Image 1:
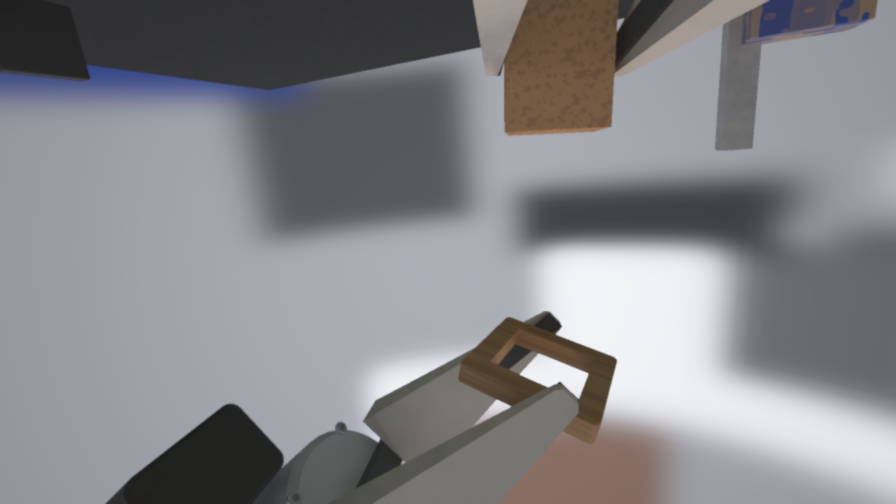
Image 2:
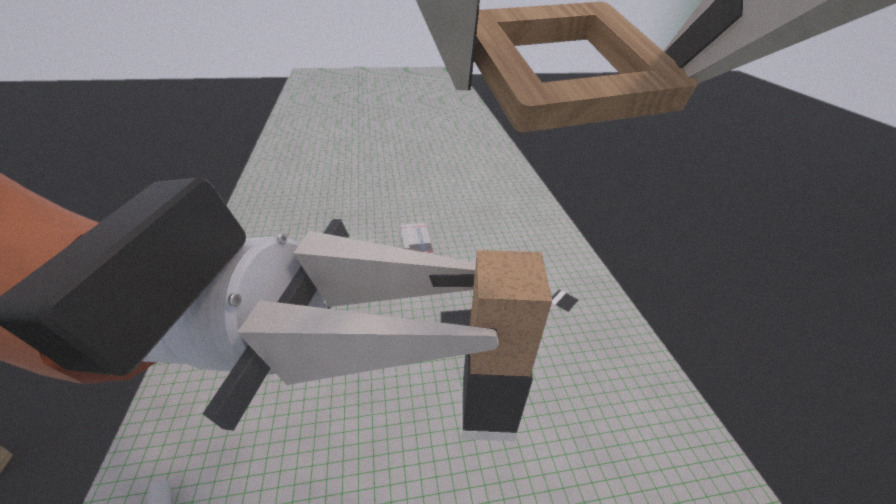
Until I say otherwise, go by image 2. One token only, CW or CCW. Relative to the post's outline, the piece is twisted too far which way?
CCW
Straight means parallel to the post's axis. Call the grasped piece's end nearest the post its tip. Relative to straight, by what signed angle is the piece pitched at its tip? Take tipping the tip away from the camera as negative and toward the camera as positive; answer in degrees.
-11.4°
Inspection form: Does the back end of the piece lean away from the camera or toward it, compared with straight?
The back end leans 11.4° toward the camera.
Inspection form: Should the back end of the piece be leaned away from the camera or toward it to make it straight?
The back end should be leaned 11.4° away from the camera.
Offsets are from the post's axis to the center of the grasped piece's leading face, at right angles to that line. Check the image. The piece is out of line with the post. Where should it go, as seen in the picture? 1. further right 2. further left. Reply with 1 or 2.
2
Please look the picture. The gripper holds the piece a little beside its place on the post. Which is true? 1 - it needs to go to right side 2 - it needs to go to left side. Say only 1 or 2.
2
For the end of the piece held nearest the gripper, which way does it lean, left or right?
right
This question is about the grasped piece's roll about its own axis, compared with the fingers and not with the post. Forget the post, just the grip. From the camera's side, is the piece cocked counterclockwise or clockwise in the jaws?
counterclockwise
